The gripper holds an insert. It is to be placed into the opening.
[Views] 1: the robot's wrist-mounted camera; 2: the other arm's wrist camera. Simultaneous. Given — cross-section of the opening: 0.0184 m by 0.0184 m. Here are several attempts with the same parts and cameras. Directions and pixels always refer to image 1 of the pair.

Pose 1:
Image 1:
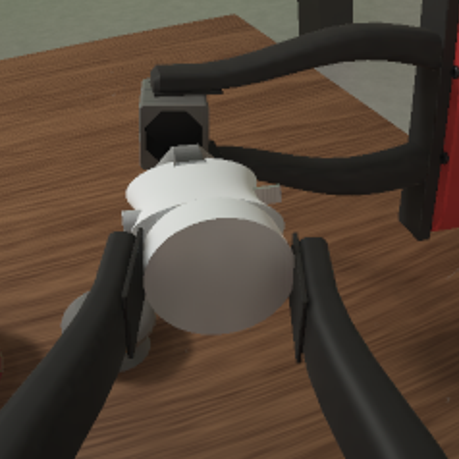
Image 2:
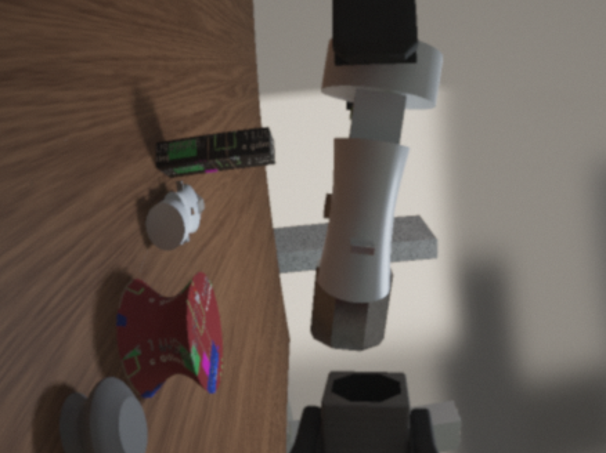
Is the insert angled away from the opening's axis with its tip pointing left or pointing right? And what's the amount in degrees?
Left, 4°
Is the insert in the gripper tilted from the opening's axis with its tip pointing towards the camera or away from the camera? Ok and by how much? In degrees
Away, 6°
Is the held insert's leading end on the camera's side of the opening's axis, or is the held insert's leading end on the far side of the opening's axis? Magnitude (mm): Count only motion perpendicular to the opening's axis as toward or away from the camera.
Far side, 5.3 mm
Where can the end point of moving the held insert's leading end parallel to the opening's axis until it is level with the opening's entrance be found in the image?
[185, 153]

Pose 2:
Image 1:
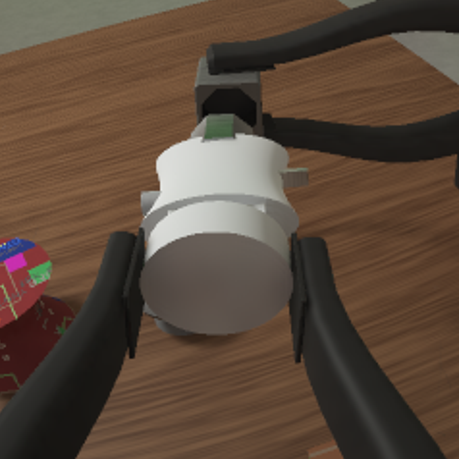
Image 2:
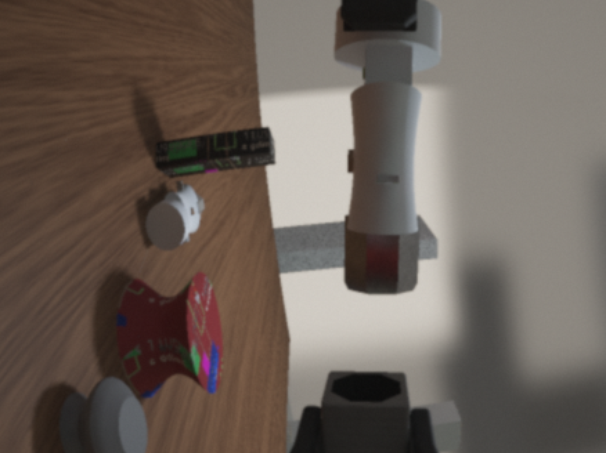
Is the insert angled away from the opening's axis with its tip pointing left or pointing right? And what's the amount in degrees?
0°
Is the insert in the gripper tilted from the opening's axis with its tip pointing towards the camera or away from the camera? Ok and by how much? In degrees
0°
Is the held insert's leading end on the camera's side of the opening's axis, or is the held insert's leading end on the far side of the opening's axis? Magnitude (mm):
Camera's side, 3.0 mm
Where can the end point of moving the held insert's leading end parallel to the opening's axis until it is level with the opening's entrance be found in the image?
[225, 105]

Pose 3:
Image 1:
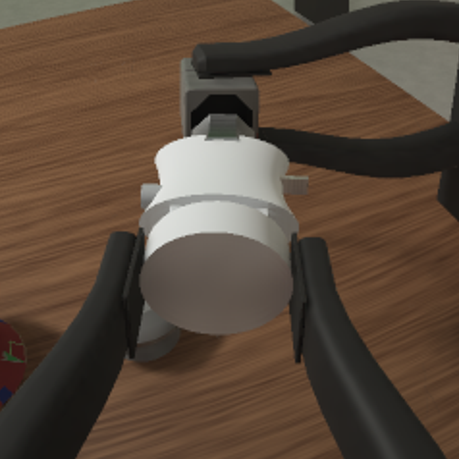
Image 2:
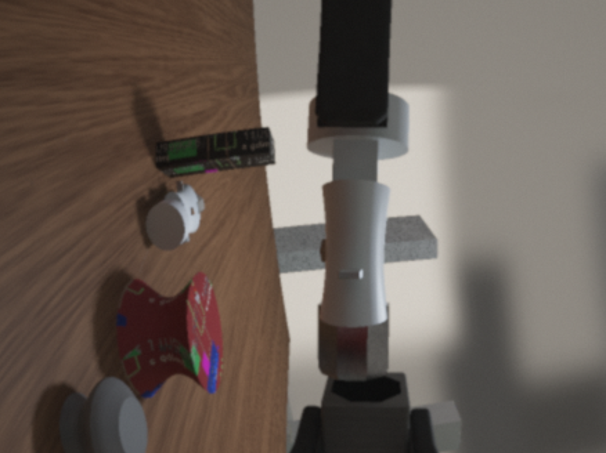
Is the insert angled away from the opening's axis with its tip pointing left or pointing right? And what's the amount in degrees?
Right, 7°
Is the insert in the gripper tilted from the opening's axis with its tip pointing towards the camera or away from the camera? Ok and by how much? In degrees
Away, 2°
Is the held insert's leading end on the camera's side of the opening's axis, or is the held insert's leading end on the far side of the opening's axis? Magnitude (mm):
Far side, 3.3 mm
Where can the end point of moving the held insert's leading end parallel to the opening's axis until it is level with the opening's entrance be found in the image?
[221, 133]

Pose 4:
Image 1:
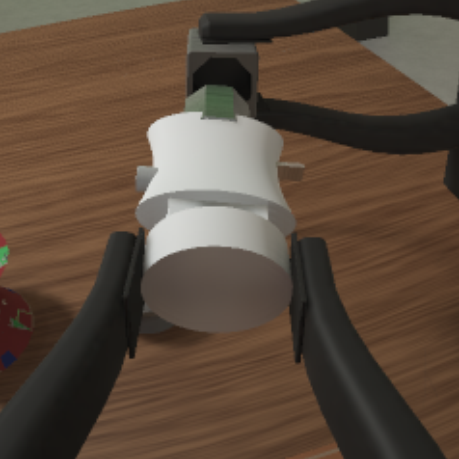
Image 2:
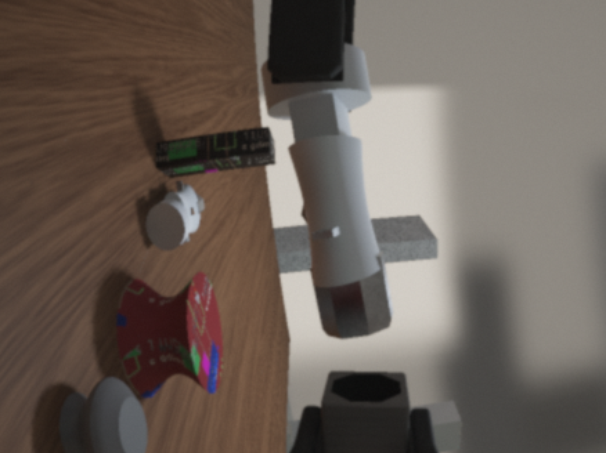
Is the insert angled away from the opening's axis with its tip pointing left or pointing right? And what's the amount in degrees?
Right, 2°
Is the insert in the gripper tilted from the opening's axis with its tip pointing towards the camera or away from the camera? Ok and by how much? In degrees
Towards, 11°
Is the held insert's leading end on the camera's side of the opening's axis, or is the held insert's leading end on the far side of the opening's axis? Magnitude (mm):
Far side, 1.7 mm
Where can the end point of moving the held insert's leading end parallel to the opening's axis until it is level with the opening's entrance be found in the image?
[214, 91]

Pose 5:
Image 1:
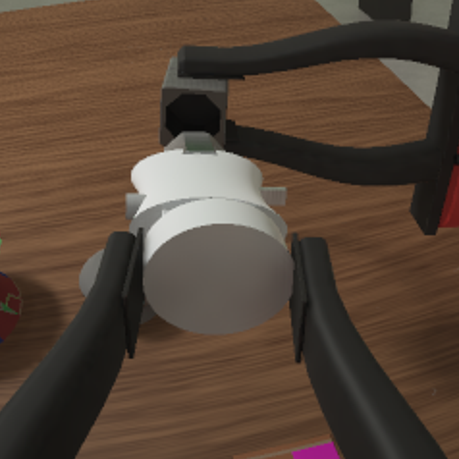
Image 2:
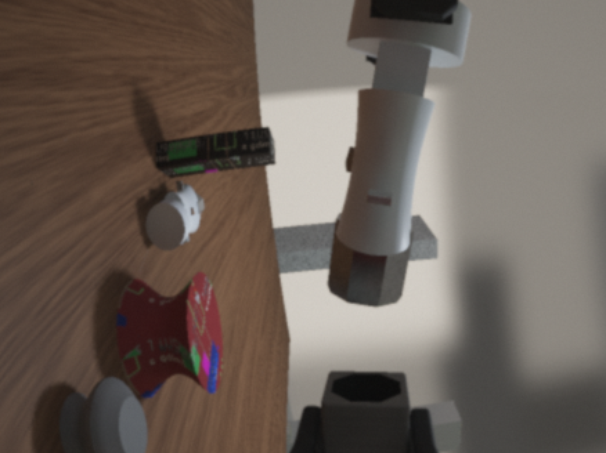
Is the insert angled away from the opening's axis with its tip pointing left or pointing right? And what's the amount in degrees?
Left, 7°
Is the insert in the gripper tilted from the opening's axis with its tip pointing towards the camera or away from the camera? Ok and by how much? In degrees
Away, 8°
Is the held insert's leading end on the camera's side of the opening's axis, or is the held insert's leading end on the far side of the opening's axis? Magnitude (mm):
Far side, 0.7 mm
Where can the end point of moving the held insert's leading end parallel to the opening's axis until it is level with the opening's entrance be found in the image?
[198, 122]

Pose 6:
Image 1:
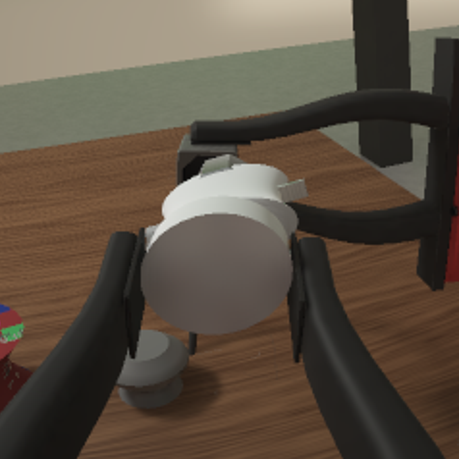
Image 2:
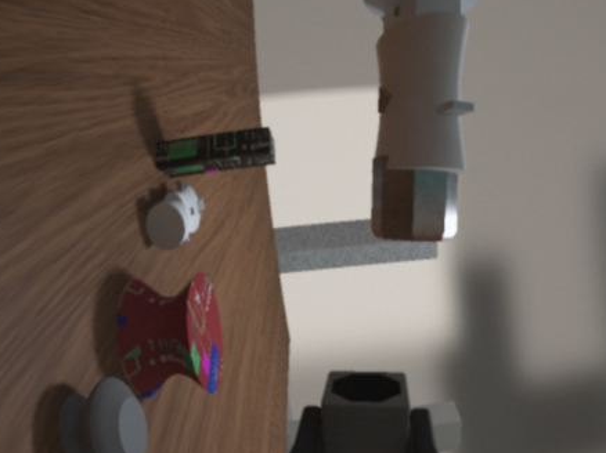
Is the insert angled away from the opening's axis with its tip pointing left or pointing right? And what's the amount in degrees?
Right, 1°
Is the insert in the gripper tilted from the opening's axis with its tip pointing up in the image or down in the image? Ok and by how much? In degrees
0°
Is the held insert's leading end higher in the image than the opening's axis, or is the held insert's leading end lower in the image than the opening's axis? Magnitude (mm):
Higher, 10.0 mm
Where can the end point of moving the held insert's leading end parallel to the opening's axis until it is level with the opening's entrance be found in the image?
[227, 153]
